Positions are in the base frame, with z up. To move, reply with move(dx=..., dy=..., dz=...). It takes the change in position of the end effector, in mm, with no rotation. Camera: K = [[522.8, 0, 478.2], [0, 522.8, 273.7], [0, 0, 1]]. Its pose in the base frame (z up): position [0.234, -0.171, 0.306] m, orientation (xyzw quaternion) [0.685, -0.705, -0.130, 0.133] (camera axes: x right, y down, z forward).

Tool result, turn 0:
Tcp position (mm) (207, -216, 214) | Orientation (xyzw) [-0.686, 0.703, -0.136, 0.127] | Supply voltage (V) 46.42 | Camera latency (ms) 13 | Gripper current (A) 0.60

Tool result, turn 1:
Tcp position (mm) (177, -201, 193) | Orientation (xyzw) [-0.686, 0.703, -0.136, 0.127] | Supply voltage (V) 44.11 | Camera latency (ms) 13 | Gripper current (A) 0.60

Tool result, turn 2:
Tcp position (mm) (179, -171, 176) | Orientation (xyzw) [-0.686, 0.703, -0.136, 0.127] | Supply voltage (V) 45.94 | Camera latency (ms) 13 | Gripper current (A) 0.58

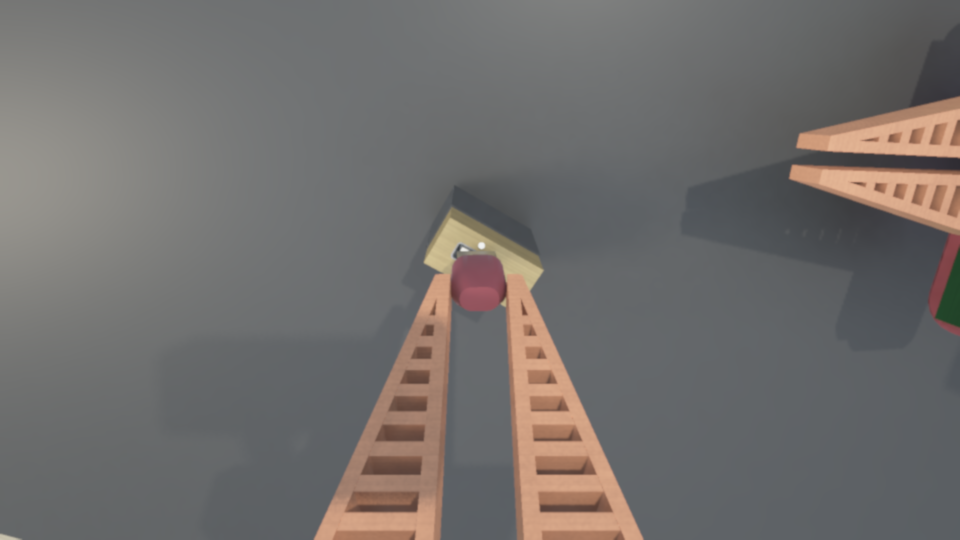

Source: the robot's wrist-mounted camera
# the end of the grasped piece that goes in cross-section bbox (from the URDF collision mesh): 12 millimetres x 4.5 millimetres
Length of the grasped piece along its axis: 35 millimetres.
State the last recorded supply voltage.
45.94 V
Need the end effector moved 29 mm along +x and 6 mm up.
move(dx=29, dy=0, dz=6)
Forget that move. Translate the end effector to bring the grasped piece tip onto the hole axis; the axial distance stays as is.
move(dx=-1, dy=1, dz=0)
